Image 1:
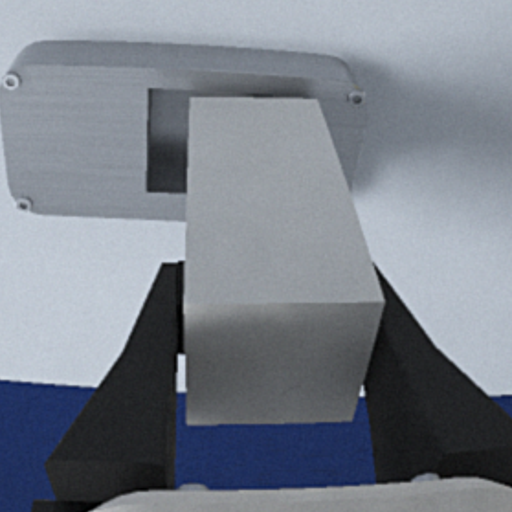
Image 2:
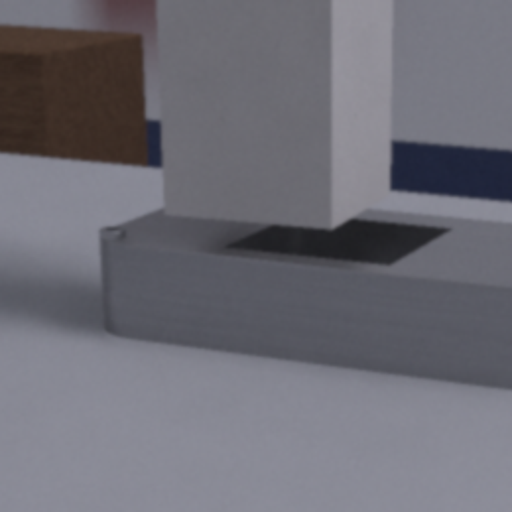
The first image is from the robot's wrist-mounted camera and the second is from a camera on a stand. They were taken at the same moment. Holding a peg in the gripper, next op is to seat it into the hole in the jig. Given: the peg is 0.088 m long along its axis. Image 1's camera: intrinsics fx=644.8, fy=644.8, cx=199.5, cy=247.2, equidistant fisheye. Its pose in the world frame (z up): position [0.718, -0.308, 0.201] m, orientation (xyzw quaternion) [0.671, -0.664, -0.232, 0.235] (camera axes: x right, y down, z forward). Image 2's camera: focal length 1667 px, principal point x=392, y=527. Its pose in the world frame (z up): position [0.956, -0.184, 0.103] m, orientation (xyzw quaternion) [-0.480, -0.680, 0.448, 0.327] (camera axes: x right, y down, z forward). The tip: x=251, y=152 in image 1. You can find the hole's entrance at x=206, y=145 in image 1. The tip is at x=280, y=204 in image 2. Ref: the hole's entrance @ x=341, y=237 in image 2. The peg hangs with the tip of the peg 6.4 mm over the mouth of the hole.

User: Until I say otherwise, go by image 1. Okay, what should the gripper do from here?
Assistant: Turn the peg 3 deg clockwise, as seen from its back end. Move the peg 14 mm left. Then guide it straight in.
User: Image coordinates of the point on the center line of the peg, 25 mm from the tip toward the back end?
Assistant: x=257, y=197
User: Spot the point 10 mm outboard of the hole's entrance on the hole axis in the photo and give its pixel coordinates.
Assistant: x=207, y=161
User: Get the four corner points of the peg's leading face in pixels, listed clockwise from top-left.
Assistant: x=189, y=97, x=317, y=99, x=306, y=203, x=190, y=202
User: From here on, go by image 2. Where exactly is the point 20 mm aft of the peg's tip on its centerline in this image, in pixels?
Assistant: x=279, y=112
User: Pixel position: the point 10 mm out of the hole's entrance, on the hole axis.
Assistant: x=341, y=192
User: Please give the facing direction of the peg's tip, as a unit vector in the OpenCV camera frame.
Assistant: [-0.01, 0.92, 0.38]
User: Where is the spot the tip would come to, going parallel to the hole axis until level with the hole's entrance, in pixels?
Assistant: x=280, y=233
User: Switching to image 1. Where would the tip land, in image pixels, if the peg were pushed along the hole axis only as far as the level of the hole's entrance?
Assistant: x=250, y=142
